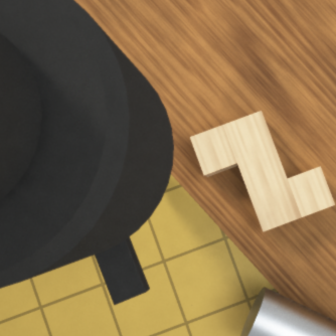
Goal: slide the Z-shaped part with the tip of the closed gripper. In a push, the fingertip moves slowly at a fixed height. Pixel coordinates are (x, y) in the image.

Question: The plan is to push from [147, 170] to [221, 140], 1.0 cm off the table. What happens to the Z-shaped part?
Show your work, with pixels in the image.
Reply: In the image, it goes mostly right.
The center of mass is at [261, 171].
The push's line passes above the center of mass.
Pushing right, above the center of mass, turns it clockwise.
Answer: It slides, and turns clockwise by about 15° (seen from above).
